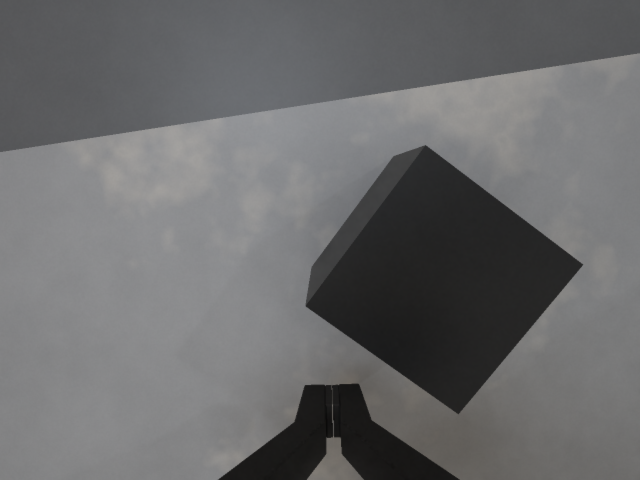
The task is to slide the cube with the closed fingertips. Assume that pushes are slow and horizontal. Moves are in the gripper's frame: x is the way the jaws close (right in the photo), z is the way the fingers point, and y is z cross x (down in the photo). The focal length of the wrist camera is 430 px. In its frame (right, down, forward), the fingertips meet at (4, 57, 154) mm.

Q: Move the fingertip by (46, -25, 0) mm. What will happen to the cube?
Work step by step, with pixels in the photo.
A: The push goes from (332, 399) to (462, 328).
In the photo, it goes mostly right.
The center of mass is at (421, 266). Projected to the push's height, it's at (430, 274).
The push's line passes below the center of mass.
Pushing right, below the center of mass, turns it counterclockwise.
Answer: It slides, and turns counterclockwise by about 40° (seen from above).
